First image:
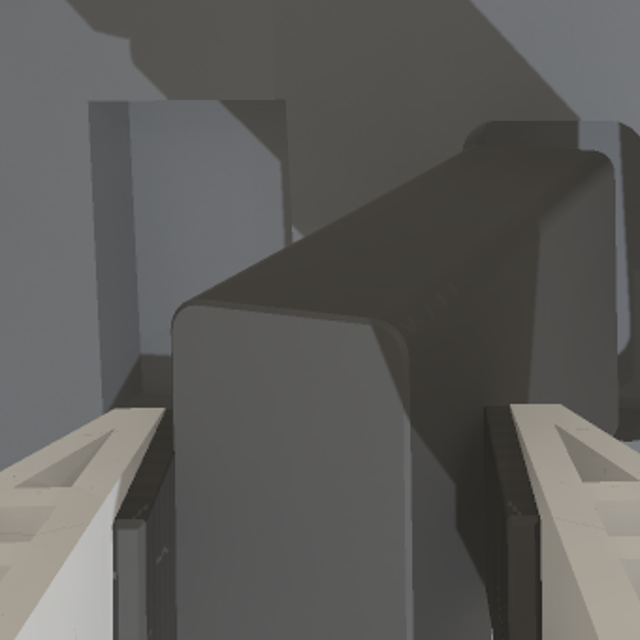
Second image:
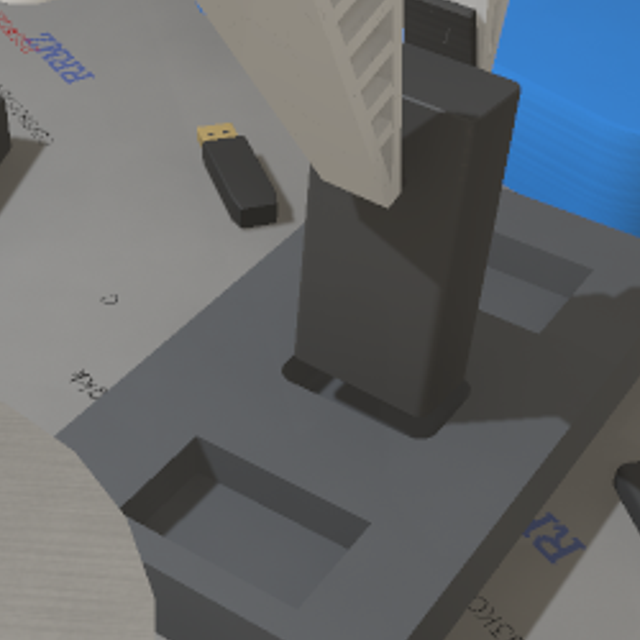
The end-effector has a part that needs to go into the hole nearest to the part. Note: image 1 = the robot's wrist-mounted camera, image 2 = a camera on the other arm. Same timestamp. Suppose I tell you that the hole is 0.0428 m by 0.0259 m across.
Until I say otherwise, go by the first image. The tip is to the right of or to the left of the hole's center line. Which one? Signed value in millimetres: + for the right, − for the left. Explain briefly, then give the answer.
Tip at x=539, y=288, hole at x=559, y=278
Gap along the axis ≈ 2.0 mm
Pushed straight in, it lands at x=542, y=284
Its miss has a component of 17.2 px to the left
Scale that way ≈ 7.24 px/mm
Offset = 17.2 / 7.24 = 2.4 mm
Answer: -2.4

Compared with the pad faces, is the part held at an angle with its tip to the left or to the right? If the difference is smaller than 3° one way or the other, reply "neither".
Right

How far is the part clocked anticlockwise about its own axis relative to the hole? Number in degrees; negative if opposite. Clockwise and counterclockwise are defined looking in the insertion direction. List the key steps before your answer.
Across its tip, its midline runs from x=467, y=281 to x=614, y=295
Matched to the hole, that would run from x=467, y=284 to x=614, y=292
So it's rolled about 2° clockwise
Answer: -2

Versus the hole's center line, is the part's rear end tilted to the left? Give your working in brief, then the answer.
Tip at x=539, y=288
50 mm back along its center line: x=406, y=425
If it were straight, that would be at x=426, y=427
The difference has a component of 20.7 px to the left
At about 9.69 px/mm, that's 20.7 / 9.69 = 2.1 mm
Its rear end leans asin(2.1 / 50) = 2° that way, so its tip points to the right
Answer: Yes
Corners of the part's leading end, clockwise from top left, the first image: x=465, y=145, x=612, y=153, x=616, y=437, x=468, y=417
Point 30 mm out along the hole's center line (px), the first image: x=505, y=348
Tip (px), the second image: x=378, y=366
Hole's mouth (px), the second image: x=375, y=379
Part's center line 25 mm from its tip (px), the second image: x=390, y=282
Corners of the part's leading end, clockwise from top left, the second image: x=291, y=356, x=338, y=317, x=466, y=377, x=421, y=420
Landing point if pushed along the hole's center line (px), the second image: x=377, y=372
